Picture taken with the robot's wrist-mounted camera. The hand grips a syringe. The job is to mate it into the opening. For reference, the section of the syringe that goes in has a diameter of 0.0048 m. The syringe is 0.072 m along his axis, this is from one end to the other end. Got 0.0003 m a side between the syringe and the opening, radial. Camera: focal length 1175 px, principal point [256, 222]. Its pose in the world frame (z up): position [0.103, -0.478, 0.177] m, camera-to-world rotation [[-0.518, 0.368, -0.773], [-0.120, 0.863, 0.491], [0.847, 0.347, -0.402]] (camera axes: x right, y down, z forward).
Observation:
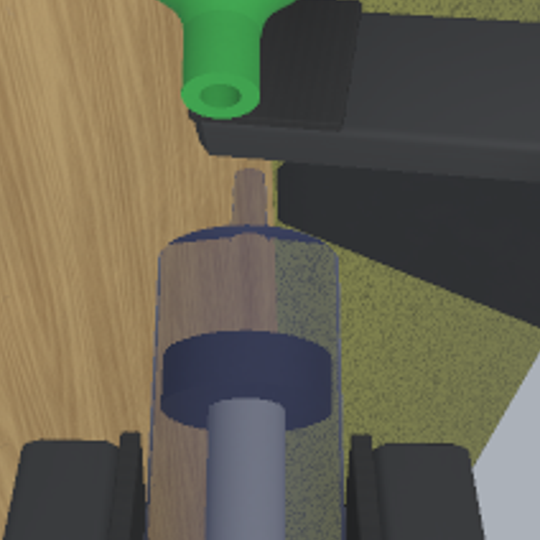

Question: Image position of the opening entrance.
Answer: [220, 96]
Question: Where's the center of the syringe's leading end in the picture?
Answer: [249, 175]
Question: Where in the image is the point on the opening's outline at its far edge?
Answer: [220, 108]
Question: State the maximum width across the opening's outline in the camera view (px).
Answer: 41 px
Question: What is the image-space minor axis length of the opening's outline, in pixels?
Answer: 24 px
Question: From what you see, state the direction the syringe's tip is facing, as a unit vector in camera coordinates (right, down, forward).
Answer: [0.01, -0.90, 0.44]
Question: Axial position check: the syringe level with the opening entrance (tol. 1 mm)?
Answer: No
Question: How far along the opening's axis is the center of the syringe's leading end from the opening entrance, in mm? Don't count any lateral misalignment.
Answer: 12 mm
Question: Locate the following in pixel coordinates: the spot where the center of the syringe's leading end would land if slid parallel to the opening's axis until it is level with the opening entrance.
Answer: [250, 97]
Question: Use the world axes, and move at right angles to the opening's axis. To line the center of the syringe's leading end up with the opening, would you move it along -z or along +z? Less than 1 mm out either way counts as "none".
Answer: -z
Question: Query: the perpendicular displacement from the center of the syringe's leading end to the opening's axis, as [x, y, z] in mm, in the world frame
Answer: [2.2, 0.2, -3.3]
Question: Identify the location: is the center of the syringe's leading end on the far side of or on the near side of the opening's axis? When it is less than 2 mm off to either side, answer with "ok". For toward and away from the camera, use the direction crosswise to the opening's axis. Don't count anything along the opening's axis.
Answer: ok
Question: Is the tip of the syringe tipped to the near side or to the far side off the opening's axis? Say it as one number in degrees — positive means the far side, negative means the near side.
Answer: -3
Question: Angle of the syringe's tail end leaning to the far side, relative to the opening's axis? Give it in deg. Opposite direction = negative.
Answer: 3
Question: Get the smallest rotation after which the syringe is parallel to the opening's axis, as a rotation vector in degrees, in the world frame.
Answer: [2, 0, -3]
